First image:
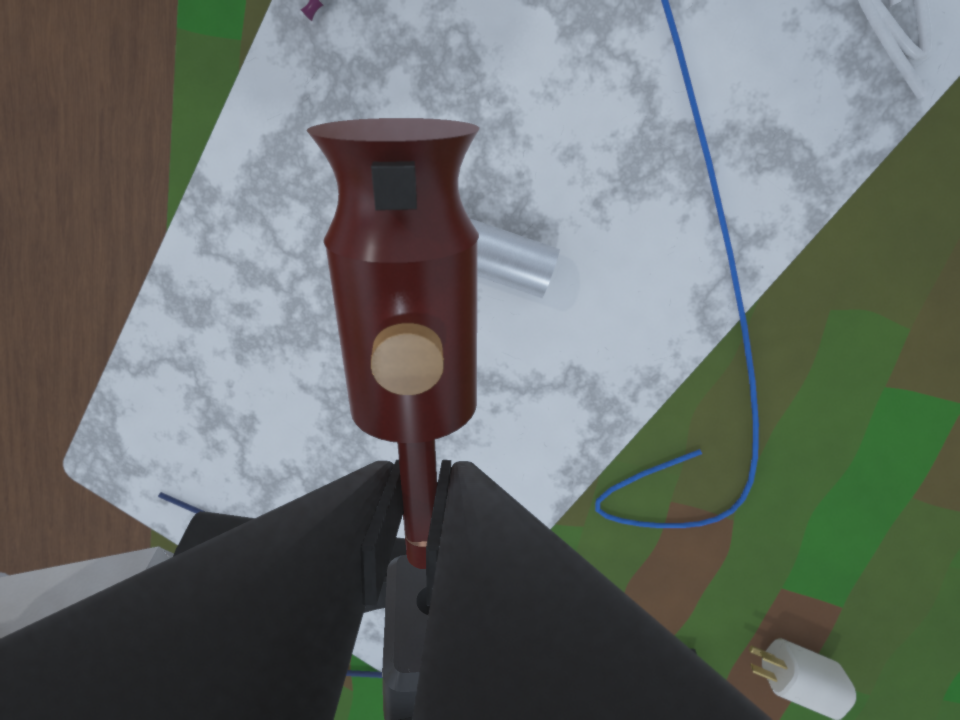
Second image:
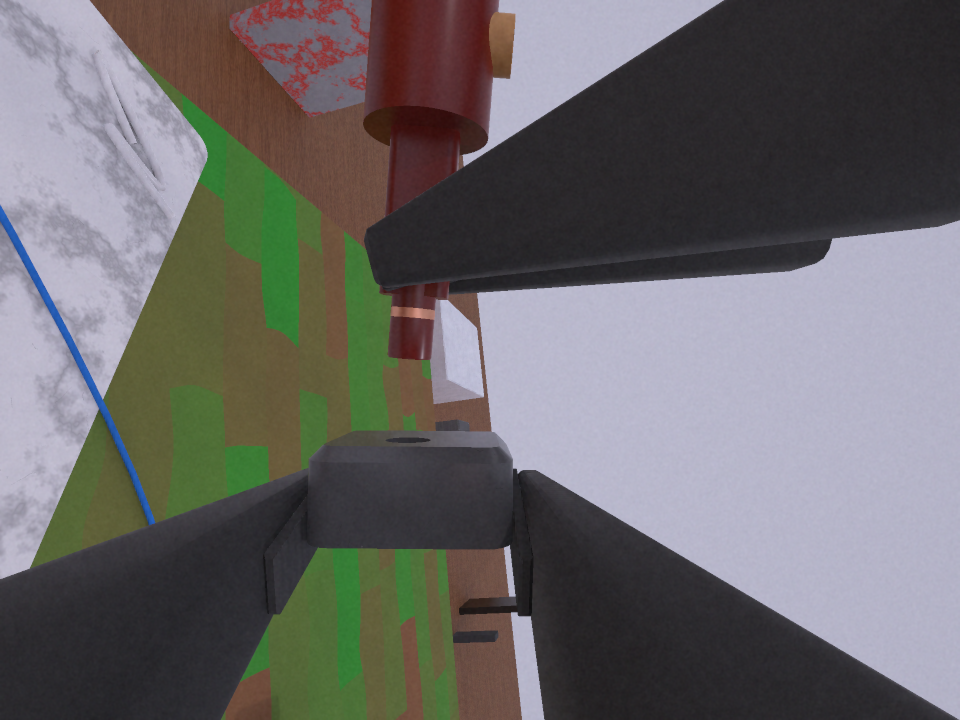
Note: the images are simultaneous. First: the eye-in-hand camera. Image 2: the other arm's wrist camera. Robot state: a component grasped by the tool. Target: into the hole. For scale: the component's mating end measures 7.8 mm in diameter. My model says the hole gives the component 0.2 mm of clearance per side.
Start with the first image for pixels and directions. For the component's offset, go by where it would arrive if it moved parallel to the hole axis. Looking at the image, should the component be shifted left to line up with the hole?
No

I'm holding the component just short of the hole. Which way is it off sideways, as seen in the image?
Left.

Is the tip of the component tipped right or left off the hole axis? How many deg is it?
4° right

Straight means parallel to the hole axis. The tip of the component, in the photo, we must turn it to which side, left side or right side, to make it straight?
left

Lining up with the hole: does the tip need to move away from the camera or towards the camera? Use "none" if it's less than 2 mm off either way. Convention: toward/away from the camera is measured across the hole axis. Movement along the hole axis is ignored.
none

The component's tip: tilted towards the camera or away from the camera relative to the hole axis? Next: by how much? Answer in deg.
4° away
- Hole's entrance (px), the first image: (434, 600)
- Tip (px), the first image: (425, 554)
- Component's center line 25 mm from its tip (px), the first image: (418, 465)
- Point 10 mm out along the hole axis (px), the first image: (435, 568)
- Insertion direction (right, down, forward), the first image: [-0.07, 0.89, 0.45]
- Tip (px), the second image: (409, 358)
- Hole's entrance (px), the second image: (408, 440)
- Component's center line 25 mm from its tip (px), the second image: (420, 217)
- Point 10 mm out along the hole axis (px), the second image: (409, 385)
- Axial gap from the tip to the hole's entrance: 14.8 mm
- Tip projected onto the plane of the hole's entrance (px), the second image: (408, 441)
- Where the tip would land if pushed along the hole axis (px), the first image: (424, 602)

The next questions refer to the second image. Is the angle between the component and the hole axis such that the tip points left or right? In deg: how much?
3° left

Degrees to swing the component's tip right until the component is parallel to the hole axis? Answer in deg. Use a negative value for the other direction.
3

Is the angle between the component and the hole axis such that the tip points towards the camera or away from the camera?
Away

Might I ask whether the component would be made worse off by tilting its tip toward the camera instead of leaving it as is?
No
